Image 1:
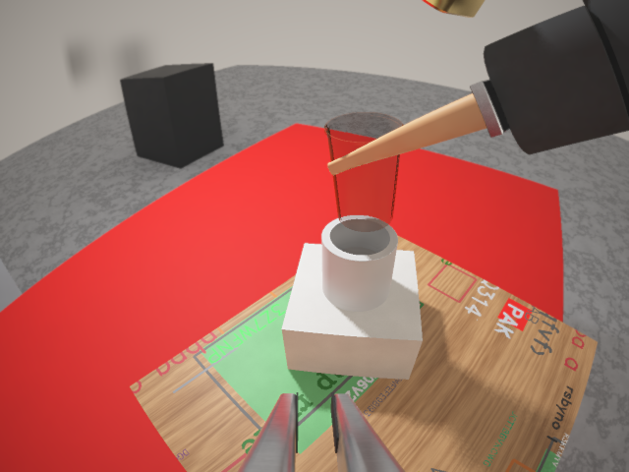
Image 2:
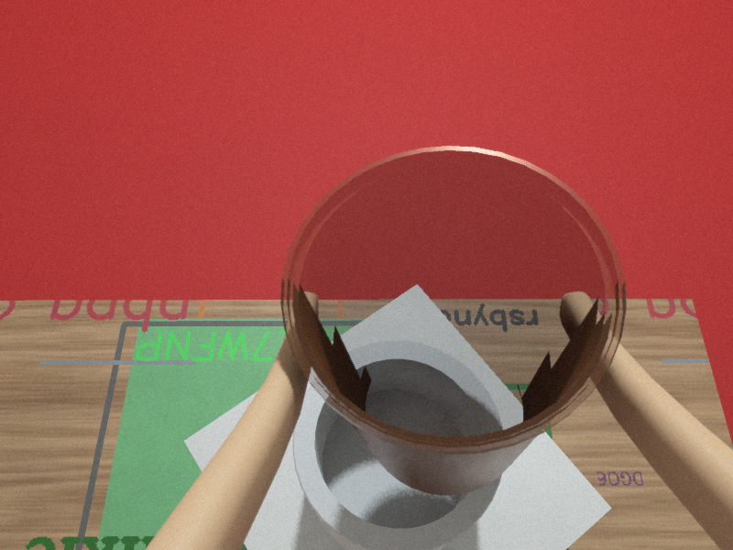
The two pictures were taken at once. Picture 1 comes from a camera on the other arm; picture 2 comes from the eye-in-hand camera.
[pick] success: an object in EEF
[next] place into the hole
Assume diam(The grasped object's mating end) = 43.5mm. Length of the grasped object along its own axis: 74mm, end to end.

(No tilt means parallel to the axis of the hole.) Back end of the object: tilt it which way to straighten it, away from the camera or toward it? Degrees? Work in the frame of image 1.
Away from the camera, 4.3°
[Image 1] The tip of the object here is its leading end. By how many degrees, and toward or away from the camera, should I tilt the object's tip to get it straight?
4.3 degrees, toward the camera.
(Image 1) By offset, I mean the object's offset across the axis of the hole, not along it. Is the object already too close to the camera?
No
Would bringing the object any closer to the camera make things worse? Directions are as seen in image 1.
No
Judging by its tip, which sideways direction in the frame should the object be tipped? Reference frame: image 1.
Left
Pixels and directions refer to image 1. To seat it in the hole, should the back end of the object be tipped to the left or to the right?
right
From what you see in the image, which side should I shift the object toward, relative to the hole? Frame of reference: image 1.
The left
